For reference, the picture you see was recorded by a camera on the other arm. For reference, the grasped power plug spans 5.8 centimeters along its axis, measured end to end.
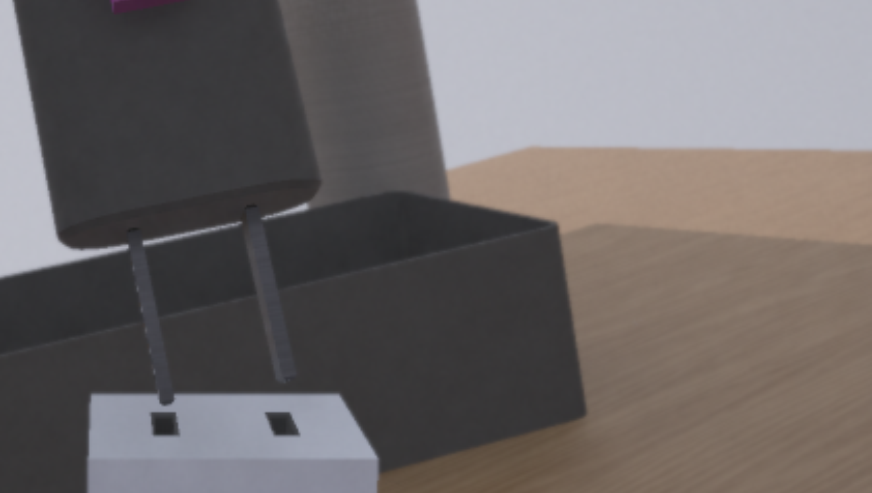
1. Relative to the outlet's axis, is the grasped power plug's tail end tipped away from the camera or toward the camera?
away

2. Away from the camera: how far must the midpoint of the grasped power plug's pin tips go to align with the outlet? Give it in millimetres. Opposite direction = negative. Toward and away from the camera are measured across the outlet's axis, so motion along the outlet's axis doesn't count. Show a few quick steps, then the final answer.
Tip at [227, 393], outlet at [223, 423]
Gap along the axis ≈ 4.8 mm
Pushed straight in, it lands at [227, 437]
Its miss has a component of 13.7 px toward the camera
Scale that way ≈ 3.13 px/mm
Offset = 13.7 / 3.13 = 4.4 mm
Answer: 4.4

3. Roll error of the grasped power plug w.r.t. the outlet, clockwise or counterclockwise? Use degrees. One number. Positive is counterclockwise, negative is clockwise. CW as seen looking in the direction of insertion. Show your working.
Across its tip, its midline runs from [160, 406] to [294, 379]
Matched to the outlet, that would run from [160, 406] to [294, 379]
So it's rolled about 0°
Answer: 0

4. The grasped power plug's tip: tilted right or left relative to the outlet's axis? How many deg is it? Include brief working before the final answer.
Tip at [227, 393]
30 mm back along its center line: [169, 119]
If it were straight, that would be at [230, 106]
The difference has a component of 62.7 px left
At about 9.45 px/mm, that's 62.7 / 9.45 = 6.6 mm
Its tail end leans asin(6.6 / 30) = 13° that way, so its tip points right
Answer: right, 13 degrees
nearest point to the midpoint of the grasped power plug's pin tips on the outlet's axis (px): [223, 380]
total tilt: 22 degrees
